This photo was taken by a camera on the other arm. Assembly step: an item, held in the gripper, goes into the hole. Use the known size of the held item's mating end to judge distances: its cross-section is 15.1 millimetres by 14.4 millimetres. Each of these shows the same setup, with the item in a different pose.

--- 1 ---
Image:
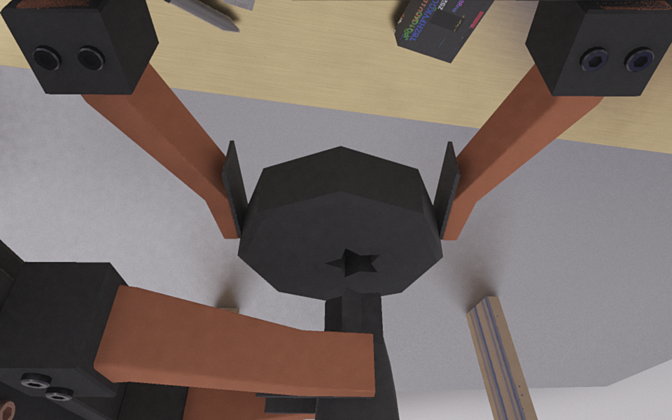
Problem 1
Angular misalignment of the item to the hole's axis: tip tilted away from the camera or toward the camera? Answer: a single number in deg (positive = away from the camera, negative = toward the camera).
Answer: 0

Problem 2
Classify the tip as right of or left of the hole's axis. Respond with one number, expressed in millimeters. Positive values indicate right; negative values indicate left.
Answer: 0

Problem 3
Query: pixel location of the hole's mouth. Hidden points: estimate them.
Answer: (354, 263)

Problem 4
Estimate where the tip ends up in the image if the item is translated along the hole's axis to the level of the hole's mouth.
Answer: (354, 263)

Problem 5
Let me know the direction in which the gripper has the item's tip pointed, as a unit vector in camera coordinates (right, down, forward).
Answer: [0.01, -0.80, 0.60]

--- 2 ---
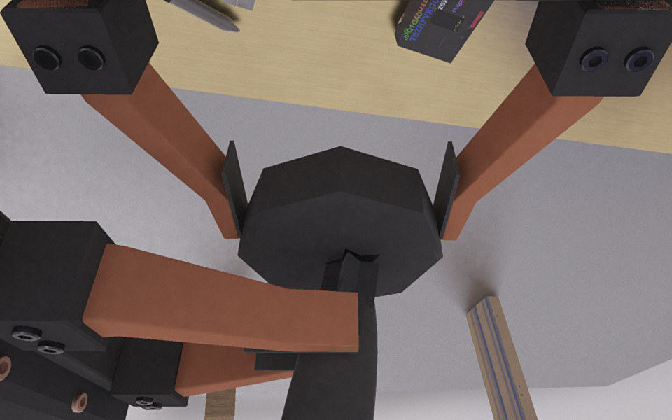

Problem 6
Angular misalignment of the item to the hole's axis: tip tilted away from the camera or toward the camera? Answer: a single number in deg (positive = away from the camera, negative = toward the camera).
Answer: 7

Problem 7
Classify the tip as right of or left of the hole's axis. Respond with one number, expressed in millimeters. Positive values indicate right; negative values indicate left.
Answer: 0

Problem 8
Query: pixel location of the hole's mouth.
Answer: (354, 263)

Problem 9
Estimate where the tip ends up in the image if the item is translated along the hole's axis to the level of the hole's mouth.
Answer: (354, 263)

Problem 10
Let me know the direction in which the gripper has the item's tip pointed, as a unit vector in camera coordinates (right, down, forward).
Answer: [0.17, -0.72, 0.67]
